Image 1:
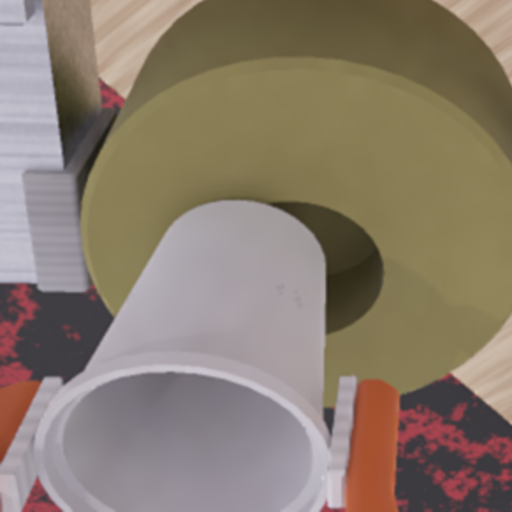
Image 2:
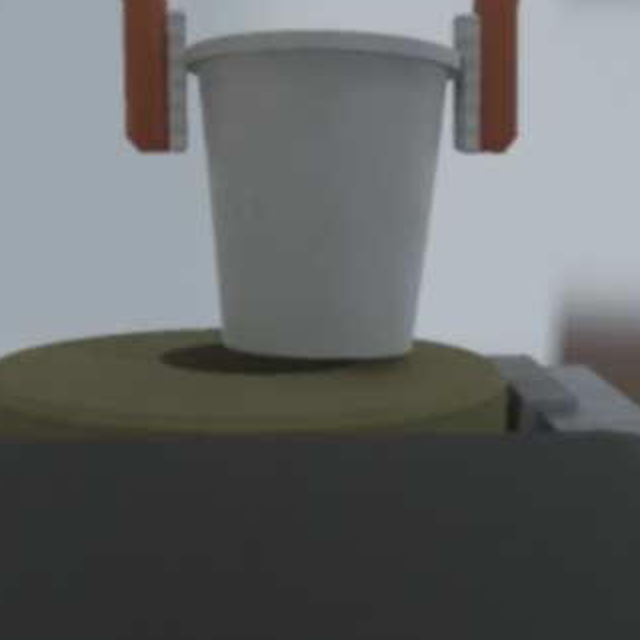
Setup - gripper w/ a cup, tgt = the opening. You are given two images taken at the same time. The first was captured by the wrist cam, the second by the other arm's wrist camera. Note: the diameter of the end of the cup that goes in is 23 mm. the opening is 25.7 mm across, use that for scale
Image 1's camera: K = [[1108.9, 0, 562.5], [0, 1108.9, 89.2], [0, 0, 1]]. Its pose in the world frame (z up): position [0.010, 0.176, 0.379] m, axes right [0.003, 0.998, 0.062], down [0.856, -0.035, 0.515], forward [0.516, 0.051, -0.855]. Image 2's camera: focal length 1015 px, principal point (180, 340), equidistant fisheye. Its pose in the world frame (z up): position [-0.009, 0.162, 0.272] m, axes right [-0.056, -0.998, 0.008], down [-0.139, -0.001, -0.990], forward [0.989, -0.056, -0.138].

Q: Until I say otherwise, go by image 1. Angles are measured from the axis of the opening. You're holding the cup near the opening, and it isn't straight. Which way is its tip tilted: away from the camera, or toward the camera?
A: toward

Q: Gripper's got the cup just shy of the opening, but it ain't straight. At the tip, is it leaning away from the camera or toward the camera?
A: Toward

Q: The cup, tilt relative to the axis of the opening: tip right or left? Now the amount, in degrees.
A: right, 1°

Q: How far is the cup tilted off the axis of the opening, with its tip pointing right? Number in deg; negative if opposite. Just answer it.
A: 1

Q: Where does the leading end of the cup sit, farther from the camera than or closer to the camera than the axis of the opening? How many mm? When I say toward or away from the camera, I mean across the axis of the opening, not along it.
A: closer, 1.4 mm

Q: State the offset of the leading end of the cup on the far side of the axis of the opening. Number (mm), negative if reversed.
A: -1.4
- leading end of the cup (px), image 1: (243, 264)
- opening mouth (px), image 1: (294, 272)
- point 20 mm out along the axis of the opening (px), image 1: (276, 372)
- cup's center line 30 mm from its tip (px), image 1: (196, 431)
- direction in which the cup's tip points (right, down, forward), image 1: [-0.05, -0.53, 0.84]
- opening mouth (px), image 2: (260, 356)
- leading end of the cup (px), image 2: (317, 345)
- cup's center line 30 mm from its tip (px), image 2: (322, 98)
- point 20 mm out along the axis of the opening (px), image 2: (259, 195)
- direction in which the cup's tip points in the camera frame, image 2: [-0.01, 0.99, 0.12]
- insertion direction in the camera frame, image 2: [0.01, 0.99, 0.14]
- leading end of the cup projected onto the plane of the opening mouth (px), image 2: (317, 359)
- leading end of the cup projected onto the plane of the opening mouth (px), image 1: (245, 256)

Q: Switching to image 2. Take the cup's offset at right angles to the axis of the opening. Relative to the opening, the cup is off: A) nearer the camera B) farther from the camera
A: A

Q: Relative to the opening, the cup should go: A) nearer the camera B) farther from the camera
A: B

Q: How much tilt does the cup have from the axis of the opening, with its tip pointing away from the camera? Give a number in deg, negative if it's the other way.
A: -1
